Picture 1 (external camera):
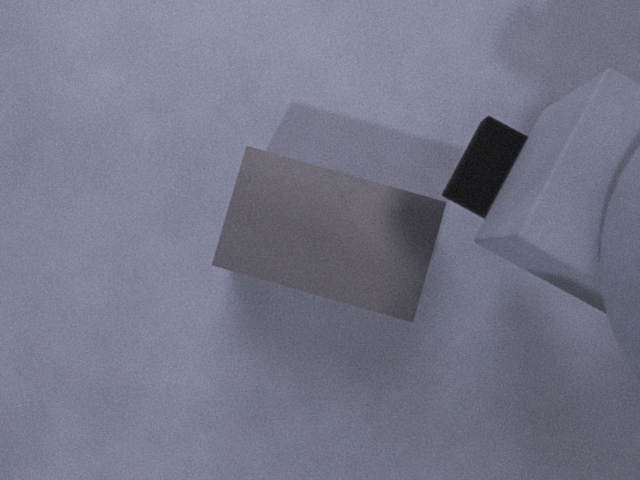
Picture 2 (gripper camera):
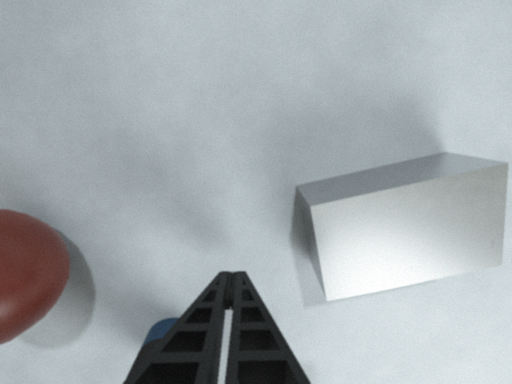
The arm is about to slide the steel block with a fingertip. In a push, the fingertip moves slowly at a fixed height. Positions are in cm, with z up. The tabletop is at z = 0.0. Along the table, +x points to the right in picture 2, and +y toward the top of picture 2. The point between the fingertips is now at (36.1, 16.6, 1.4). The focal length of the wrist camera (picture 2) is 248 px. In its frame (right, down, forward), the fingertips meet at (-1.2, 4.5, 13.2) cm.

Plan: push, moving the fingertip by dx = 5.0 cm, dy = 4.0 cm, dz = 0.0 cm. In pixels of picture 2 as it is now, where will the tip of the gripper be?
(333, 205)

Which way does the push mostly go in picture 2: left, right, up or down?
right

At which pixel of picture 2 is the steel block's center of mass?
(389, 221)

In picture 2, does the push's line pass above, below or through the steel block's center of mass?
Above it

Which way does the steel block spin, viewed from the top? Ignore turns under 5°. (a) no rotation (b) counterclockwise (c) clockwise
c

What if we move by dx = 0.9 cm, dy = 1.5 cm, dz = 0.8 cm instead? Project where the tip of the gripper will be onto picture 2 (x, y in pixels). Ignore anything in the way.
(249, 258)

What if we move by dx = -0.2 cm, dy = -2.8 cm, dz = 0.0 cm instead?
(230, 319)

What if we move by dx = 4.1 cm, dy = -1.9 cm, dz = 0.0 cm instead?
(307, 305)

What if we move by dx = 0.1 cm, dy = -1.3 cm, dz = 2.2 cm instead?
(233, 330)

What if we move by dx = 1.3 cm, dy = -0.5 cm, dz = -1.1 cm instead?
(256, 272)
